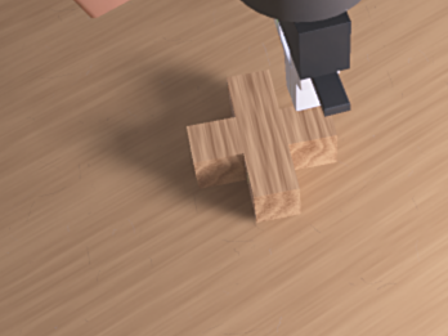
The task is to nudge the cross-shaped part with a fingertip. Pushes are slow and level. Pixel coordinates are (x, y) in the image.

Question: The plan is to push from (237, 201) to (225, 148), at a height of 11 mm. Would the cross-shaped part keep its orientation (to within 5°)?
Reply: No.
